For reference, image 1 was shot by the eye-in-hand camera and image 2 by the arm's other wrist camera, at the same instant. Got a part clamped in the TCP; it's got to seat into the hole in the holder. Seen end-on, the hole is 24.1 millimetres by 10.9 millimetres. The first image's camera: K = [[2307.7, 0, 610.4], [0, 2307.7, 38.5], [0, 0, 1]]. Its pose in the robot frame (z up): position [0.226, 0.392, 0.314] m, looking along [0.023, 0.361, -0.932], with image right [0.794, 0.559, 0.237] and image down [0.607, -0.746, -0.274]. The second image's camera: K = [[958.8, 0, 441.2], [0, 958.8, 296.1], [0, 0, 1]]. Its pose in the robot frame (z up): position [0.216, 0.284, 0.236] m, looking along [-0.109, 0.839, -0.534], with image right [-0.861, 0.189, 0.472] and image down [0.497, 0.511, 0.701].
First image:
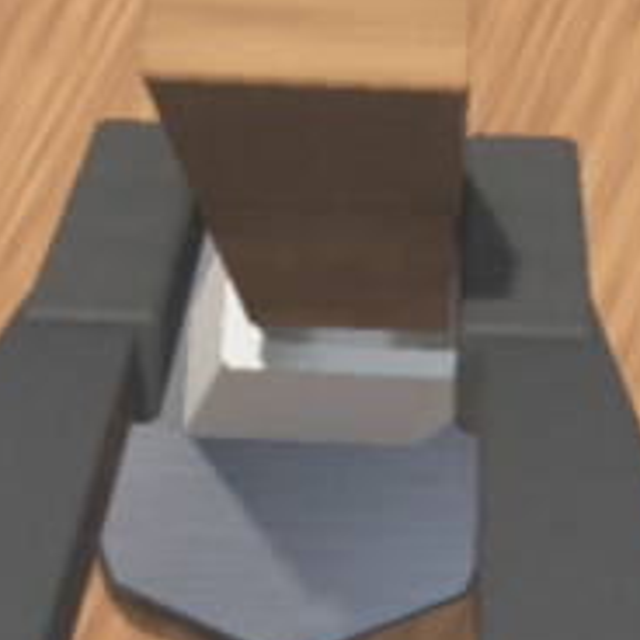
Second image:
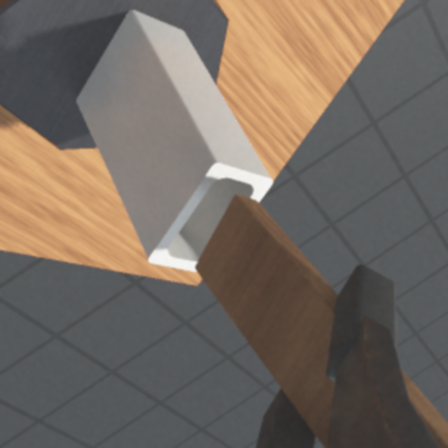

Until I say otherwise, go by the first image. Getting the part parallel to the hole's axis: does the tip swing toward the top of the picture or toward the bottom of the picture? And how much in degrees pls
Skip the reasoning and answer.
0°

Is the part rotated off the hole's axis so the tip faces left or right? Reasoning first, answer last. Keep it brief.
Tip at (350, 298)
50 mm back along its center line: (331, 181)
If it were straight, that would be at (437, 185)
The difference has a component of 105.0 px left
At about 13.26 px/mm, that's 105.0 / 13.26 = 7.9 mm
Its rear end leans asin(7.9 / 50) = 9° that way, so its tip points right
So: Right

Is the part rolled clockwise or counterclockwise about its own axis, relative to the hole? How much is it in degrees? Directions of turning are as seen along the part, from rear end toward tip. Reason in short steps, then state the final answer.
Across its tip, its midline runs from (248, 294) to (451, 301)
Matched to the hole, that would run from (248, 294) to (451, 301)
So it's rolled about 0°
So: 0°

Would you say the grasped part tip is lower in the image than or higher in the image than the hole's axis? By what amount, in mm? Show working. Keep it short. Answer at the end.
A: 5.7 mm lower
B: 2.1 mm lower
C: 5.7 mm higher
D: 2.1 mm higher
Tip at (350, 298), hole at (375, 293)
Gap along the axis ≈ 8.7 mm
Pushed straight in, it lands at (338, 312)
Its miss has a component of 21.0 px toward the bottom of the picture
Scale that way ≈ 9.99 px/mm
Offset = 21.0 / 9.99 = 2.1 mm
So: B
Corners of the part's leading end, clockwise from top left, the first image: (250, 262), (453, 269), (450, 333), (246, 326)
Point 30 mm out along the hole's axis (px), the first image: (423, 234)
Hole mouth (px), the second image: (210, 220)
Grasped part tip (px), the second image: (225, 233)
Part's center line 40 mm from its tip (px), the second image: (315, 349)
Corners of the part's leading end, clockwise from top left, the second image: (234, 192), (257, 199), (215, 272), (192, 267)
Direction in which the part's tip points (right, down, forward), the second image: [-0.56, -0.58, 0.59]
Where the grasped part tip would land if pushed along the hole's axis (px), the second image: (211, 207)
